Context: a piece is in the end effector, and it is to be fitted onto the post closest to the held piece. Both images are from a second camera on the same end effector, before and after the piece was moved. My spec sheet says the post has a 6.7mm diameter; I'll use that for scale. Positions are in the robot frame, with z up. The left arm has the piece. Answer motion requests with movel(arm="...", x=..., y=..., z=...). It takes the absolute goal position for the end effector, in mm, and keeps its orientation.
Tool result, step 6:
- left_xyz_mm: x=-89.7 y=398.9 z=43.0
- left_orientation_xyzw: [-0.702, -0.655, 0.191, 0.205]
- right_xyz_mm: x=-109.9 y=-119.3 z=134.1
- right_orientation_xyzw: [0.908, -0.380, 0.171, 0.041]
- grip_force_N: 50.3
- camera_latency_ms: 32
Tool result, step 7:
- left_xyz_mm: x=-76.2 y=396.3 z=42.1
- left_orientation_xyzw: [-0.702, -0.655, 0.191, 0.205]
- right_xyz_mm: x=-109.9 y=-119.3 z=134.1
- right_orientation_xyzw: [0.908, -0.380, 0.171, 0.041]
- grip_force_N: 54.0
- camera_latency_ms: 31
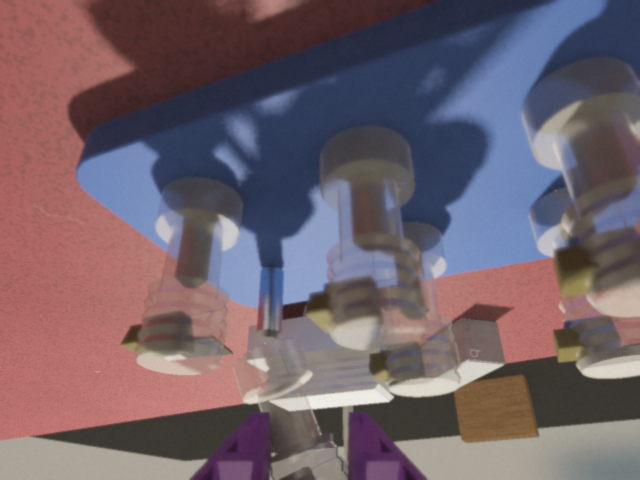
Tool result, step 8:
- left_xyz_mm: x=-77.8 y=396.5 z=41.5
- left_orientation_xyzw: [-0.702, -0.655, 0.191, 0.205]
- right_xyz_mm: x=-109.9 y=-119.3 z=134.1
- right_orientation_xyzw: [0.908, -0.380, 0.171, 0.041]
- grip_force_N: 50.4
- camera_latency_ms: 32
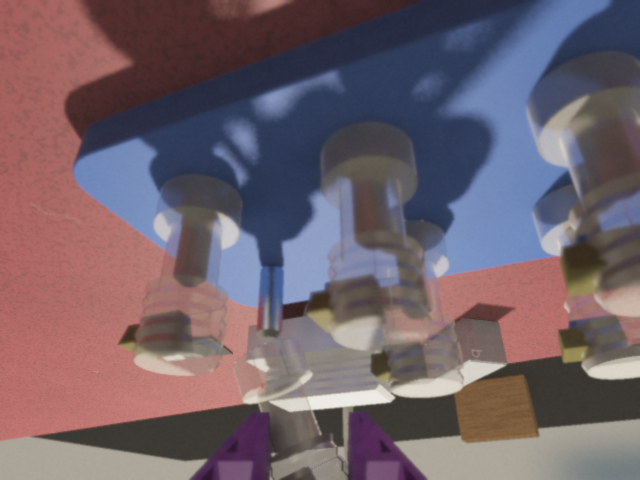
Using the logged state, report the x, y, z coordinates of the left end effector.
x=-77.8 y=396.5 z=41.5
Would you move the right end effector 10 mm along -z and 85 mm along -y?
movel(arm="right", x=-109.9, y=-204.3, z=124.1)
